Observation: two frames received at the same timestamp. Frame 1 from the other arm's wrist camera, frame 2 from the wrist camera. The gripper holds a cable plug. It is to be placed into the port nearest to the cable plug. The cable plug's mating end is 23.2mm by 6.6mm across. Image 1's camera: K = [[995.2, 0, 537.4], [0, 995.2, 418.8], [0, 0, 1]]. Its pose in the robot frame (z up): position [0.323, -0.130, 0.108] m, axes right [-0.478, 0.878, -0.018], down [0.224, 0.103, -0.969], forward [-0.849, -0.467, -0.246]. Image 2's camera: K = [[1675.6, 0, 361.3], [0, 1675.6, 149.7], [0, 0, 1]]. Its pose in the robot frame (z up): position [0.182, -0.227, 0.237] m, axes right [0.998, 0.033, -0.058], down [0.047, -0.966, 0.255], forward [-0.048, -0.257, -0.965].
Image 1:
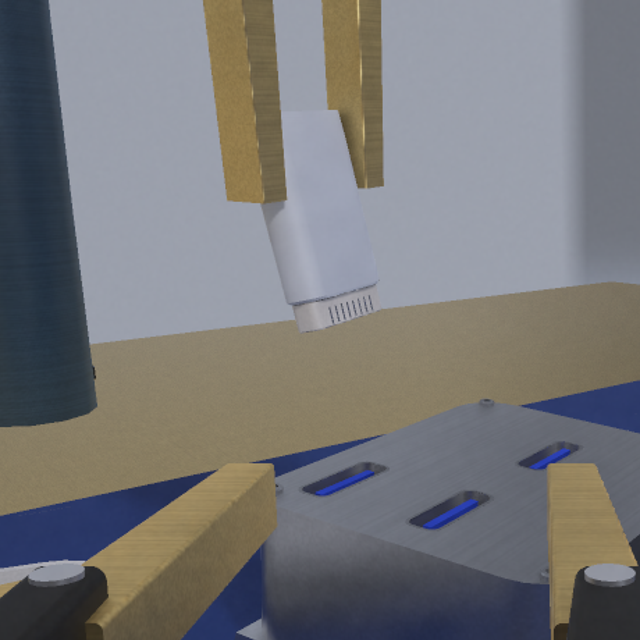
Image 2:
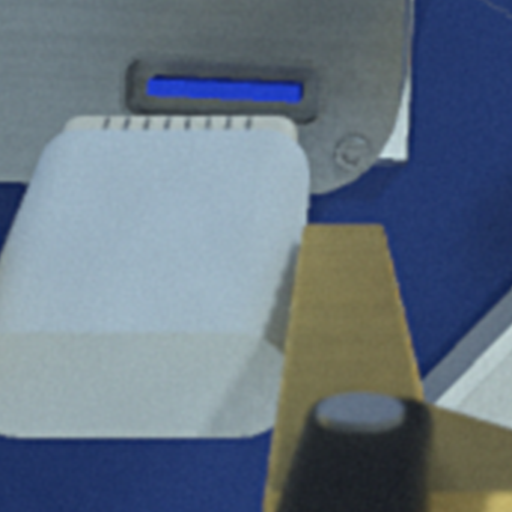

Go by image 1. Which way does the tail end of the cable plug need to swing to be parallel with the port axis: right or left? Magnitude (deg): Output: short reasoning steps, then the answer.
Leading end at (342, 321)
30 mm back along its center line: (307, 181)
If it were straight, that would be at (344, 179)
The difference has a component of 37.5 px left
At about 4.91 px/mm, that's 37.5 / 4.91 = 7.6 mm
Its tail end leans asin(7.6 / 30) = 15° that way, so its leading end points right
Answer: 15° right

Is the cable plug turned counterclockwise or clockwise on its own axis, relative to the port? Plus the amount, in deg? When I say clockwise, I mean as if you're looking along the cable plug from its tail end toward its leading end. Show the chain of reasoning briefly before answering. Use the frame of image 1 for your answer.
Across its leading end, its midline runs from (330, 323) to (354, 319)
Matched to the port, that would run from (330, 322) to (353, 319)
So it's rolled about 2° counterclockwise
Answer: 2° counterclockwise

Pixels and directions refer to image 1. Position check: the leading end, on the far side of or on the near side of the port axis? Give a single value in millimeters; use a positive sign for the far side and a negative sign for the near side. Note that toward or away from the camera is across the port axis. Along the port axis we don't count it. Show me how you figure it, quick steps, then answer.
Leading end at (342, 321), port at (345, 478)
Gap along the axis ≈ 36.4 mm
Pushed straight in, it lands at (339, 478)
Its miss has a component of 0.1 px to the near side
Scale that way ≈ 1.57 px/mm
Offset = 0.1 / 1.57 = 0.1 mm
Answer: -0.1

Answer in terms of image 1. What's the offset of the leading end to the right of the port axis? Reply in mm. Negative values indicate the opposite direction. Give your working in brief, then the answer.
Leading end at (342, 321), port at (345, 478)
Gap along the axis ≈ 36.4 mm
Pushed straight in, it lands at (339, 478)
Its miss has a component of 5.9 px left
Scale that way ≈ 4.48 px/mm
Offset = 5.9 / 4.48 = 1.3 mm
Answer: -1.3

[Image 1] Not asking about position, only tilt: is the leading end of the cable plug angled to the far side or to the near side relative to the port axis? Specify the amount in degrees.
7° to the near side

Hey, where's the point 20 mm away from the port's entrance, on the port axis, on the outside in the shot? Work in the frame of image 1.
(347, 394)

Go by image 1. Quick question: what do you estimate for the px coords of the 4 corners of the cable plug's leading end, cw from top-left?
(295, 334), (362, 312), (385, 309), (319, 330)

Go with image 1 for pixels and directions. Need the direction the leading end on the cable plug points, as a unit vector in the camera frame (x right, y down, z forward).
[0.20, 0.96, 0.21]

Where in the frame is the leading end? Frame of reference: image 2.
(181, 145)

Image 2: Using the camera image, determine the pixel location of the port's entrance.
(222, 91)

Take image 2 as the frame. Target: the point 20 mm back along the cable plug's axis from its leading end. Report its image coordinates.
(159, 240)

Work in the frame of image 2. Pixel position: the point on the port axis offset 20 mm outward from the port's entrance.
(197, 113)

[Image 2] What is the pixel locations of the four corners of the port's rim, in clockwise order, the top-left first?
(125, 57), (321, 66), (319, 125), (124, 116)

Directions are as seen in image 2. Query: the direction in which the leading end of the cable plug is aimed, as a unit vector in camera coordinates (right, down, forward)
[0.00, -0.42, 0.91]

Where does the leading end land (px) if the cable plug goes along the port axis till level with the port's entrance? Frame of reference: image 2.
(229, 100)
